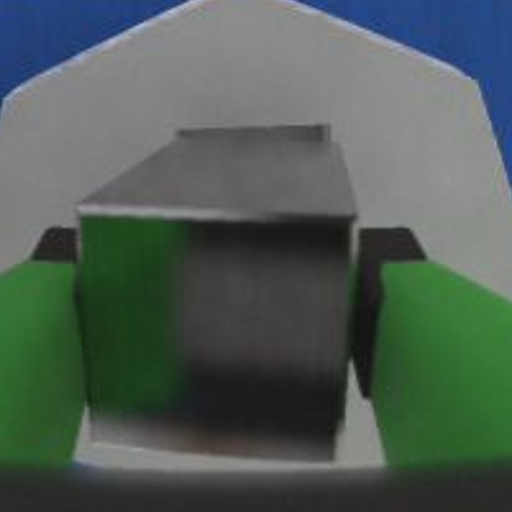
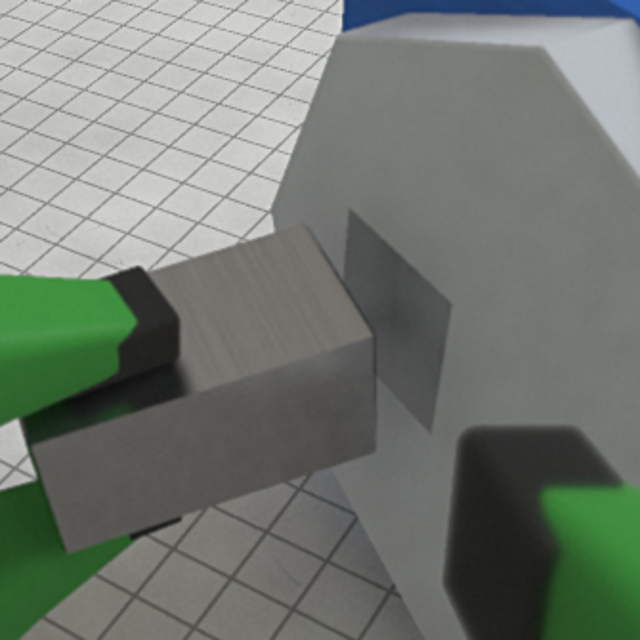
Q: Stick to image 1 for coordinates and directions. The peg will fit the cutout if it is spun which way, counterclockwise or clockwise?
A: counterclockwise

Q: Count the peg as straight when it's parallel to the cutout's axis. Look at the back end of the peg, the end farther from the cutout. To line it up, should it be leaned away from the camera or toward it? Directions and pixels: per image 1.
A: Away

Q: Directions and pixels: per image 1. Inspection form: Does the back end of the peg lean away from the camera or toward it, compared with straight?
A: The back end leans 10.1° toward the camera.

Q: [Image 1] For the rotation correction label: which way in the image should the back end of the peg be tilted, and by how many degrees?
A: Right, 6.1°

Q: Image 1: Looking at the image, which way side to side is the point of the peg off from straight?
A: Right
